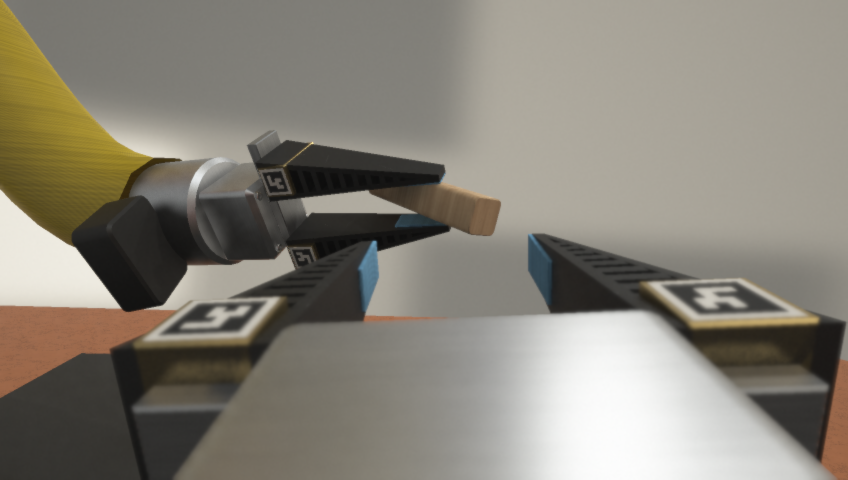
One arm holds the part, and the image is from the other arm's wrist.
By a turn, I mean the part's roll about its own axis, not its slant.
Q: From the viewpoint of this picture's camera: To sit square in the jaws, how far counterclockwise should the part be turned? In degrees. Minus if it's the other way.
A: 30
